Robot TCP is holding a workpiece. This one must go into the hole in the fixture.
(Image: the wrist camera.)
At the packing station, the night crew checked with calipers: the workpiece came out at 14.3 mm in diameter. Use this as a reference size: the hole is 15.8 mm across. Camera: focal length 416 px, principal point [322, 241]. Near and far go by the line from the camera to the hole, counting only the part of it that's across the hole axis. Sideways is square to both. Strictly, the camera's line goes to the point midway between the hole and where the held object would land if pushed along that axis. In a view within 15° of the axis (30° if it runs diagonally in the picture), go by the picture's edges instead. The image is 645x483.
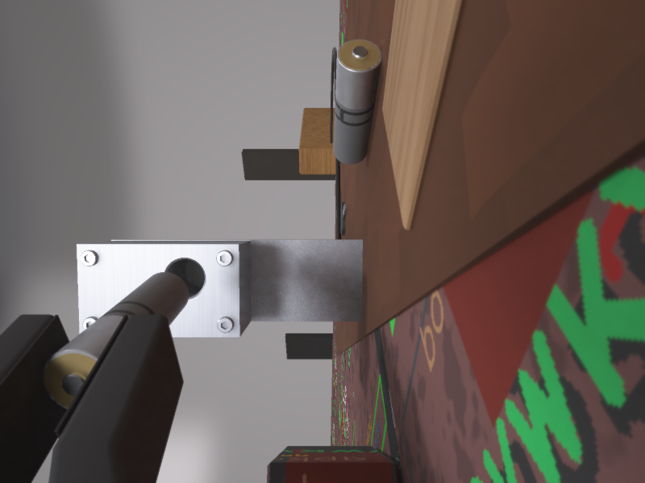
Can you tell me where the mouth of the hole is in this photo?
[184, 278]
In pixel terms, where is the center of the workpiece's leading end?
[166, 292]
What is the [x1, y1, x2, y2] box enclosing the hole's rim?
[165, 259, 204, 297]
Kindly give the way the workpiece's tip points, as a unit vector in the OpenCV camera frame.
[0.00, -0.24, 0.97]
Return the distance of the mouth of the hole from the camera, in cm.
17.8 cm
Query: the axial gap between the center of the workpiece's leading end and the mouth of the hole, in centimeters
3.62 cm
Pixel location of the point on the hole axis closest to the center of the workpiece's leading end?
[147, 295]
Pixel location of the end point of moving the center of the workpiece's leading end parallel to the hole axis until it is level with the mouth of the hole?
[200, 277]
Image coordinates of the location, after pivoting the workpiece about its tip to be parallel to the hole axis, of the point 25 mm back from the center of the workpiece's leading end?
[130, 310]
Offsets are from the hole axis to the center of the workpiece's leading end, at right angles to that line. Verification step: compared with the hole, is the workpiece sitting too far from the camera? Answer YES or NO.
NO
